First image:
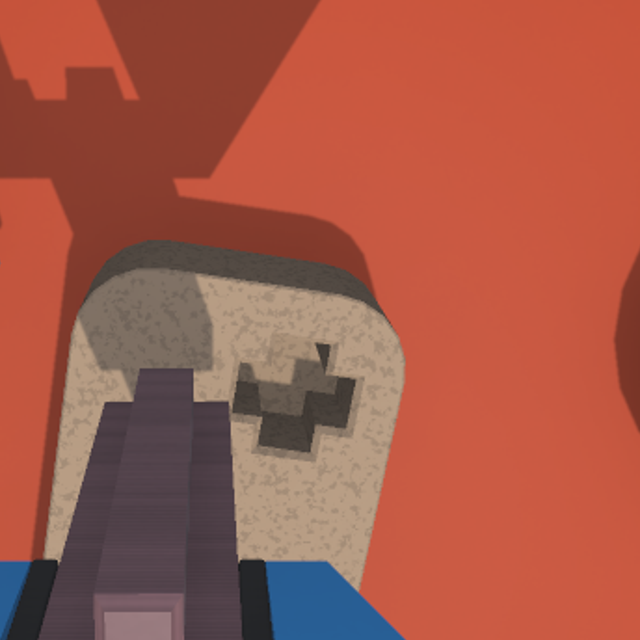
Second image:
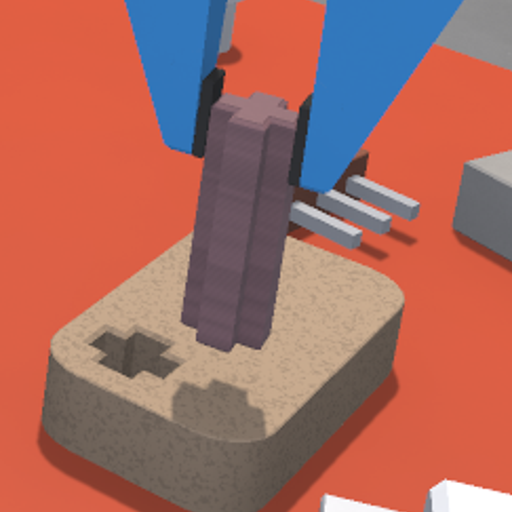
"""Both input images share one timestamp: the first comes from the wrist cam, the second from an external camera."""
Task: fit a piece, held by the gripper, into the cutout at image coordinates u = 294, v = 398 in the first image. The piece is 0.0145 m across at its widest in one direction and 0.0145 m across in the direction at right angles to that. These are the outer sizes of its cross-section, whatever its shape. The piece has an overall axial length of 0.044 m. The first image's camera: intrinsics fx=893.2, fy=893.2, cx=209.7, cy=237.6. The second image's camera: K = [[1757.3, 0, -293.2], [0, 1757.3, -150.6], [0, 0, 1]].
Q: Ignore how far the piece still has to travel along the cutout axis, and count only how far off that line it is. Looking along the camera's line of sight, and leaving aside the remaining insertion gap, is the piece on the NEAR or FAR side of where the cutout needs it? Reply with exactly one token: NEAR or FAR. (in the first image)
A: NEAR
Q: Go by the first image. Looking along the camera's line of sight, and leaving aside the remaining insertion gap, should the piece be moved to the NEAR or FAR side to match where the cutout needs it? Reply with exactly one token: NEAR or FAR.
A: FAR
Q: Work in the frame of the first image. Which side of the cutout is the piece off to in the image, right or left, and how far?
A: Left, 15.9 mm
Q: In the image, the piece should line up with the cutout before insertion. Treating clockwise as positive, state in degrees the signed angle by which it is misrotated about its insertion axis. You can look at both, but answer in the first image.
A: -9°
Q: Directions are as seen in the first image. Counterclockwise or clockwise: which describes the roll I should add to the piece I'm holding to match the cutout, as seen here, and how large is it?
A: Clockwise, 9°.
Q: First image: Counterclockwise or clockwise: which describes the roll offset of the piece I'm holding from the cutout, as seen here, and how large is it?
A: Counterclockwise, 9°.
